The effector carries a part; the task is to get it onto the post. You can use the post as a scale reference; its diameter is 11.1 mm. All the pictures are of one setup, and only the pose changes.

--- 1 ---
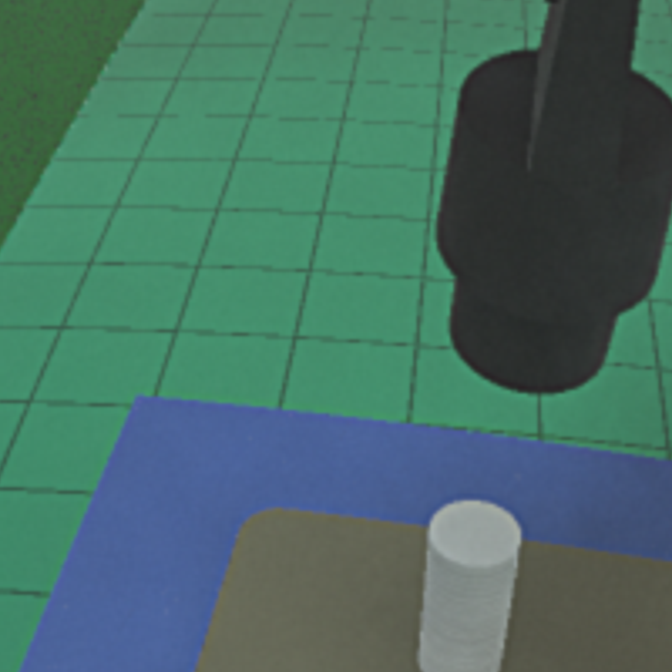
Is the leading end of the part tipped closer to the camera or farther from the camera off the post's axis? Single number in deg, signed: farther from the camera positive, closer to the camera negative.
10
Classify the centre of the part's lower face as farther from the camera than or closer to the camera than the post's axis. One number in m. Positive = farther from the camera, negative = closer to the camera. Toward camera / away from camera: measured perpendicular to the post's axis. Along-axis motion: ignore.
0.0044
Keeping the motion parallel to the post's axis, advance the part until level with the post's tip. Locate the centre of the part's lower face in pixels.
[505, 511]

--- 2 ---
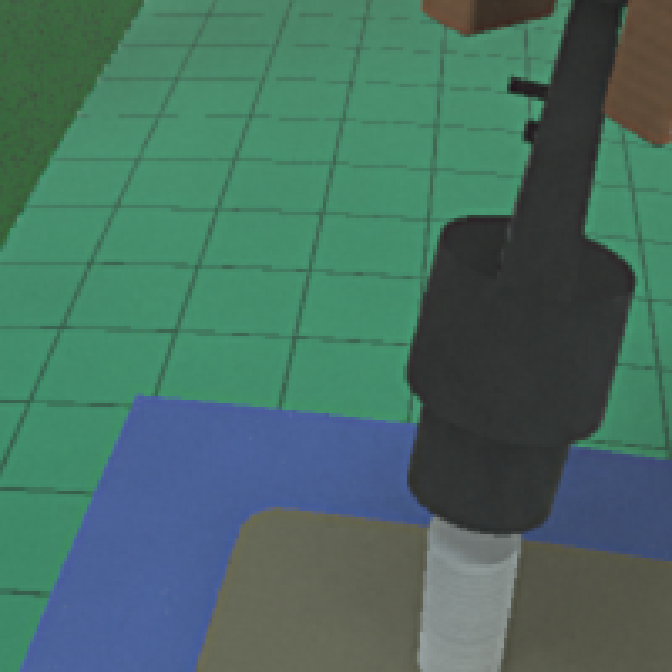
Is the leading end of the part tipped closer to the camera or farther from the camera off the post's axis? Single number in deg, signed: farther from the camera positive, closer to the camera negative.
-11
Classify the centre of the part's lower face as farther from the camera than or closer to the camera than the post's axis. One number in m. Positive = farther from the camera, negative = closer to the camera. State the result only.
-0.0002
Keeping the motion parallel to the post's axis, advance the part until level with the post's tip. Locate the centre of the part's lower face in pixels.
[474, 533]

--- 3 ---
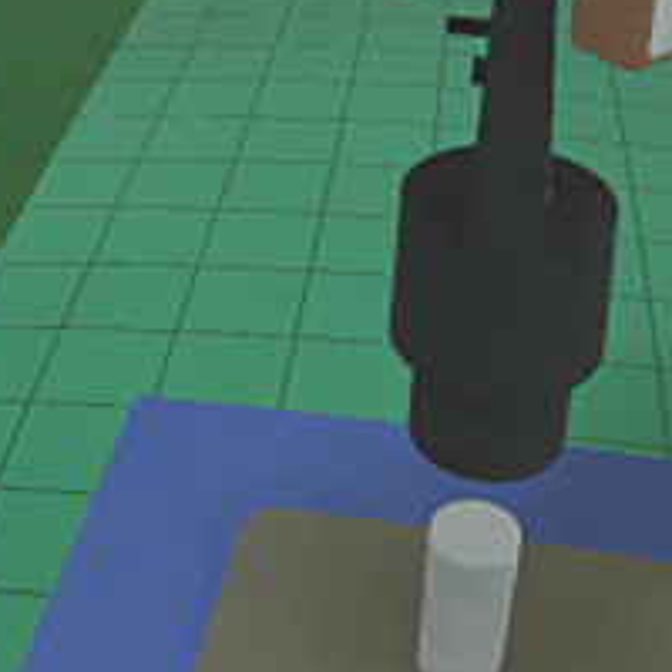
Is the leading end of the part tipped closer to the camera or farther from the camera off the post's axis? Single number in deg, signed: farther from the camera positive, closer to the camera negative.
0
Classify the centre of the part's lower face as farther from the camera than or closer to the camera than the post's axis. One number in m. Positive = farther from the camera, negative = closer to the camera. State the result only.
0.0000
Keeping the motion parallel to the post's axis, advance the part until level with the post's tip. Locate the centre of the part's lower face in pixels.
[475, 532]

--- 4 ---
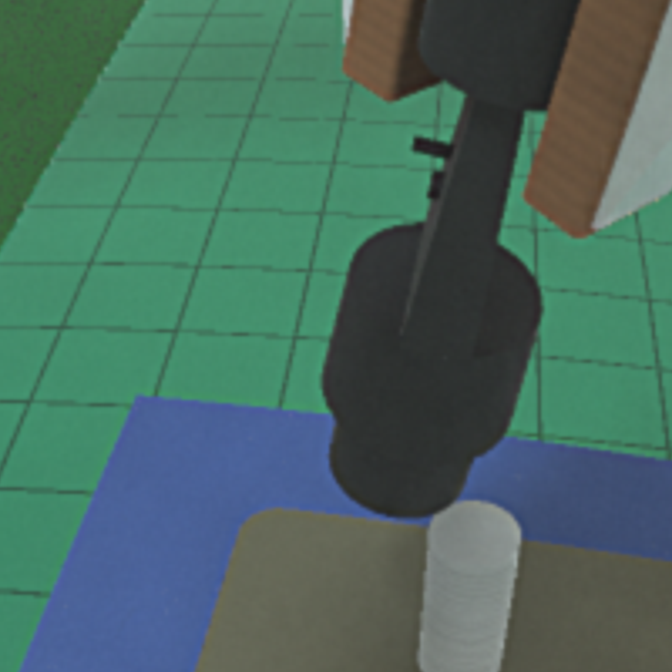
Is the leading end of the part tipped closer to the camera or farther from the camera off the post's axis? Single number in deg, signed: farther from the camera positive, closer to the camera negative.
7
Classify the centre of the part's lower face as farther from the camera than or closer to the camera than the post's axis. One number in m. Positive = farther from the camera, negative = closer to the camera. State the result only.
0.0085
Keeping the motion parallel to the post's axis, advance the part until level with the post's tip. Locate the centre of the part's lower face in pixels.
[397, 477]

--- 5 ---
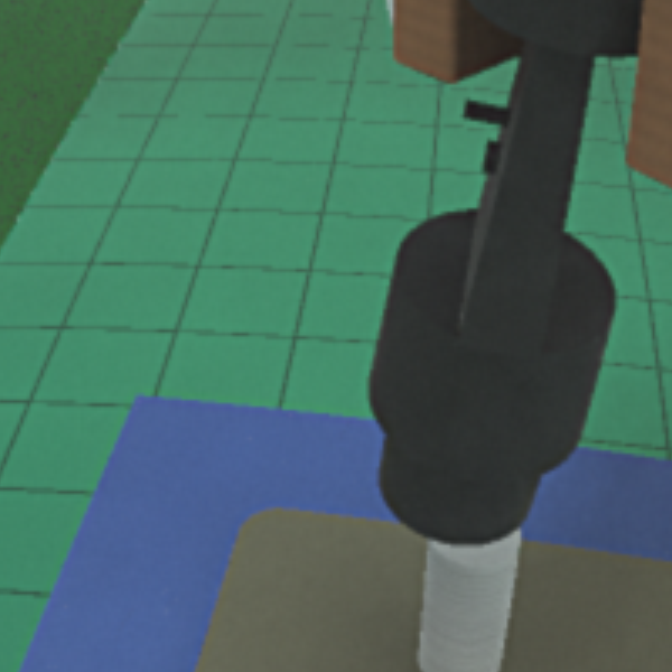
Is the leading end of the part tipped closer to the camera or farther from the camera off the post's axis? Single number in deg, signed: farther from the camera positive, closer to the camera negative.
5
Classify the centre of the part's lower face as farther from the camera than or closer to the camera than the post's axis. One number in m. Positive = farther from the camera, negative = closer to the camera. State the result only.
-0.0050
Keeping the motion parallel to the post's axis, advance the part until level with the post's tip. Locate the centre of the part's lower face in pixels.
[448, 560]

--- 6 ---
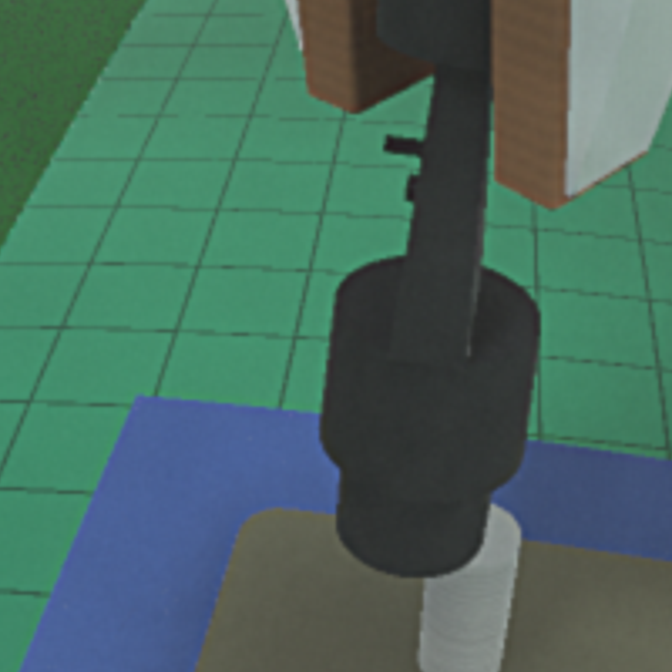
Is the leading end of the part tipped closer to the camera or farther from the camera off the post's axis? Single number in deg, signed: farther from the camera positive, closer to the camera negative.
-4
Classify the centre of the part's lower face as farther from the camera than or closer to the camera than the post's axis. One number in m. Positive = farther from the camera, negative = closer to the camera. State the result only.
-0.0038
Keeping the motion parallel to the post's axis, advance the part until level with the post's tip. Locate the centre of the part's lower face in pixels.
[408, 549]

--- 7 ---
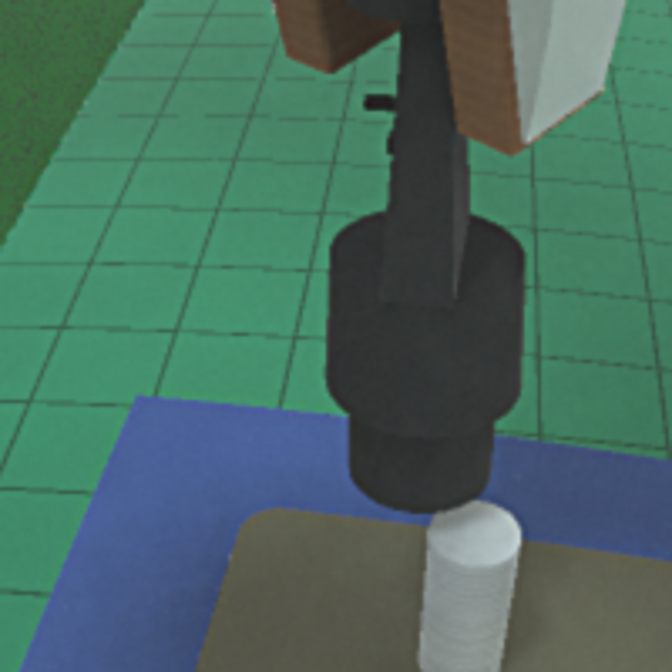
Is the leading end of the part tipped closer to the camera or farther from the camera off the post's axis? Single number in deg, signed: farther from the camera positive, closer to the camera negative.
-3
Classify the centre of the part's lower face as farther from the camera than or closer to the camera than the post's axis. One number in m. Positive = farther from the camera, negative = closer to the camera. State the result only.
0.0066
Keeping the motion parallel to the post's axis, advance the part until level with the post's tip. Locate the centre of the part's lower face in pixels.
[418, 489]

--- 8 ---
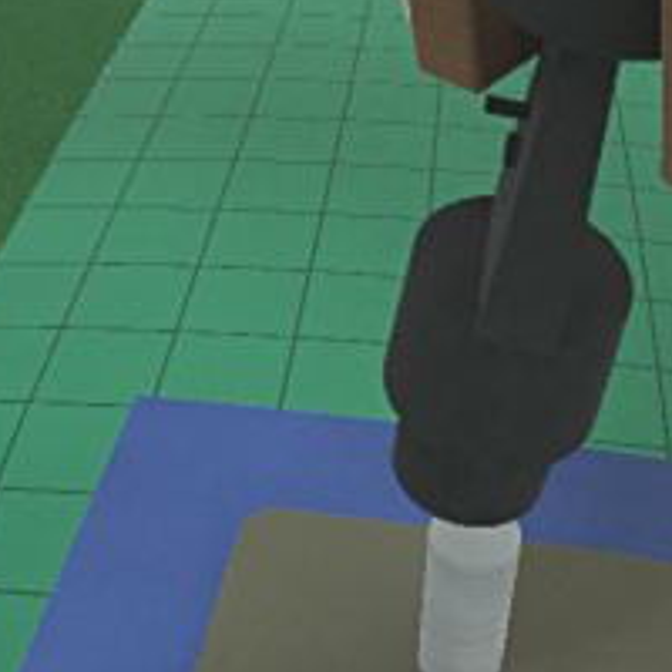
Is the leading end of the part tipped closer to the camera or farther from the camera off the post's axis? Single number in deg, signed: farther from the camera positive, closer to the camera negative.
8
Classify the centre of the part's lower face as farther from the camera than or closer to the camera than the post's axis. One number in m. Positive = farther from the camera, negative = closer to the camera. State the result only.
-0.0029
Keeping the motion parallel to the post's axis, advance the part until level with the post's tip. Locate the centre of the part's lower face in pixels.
[459, 548]
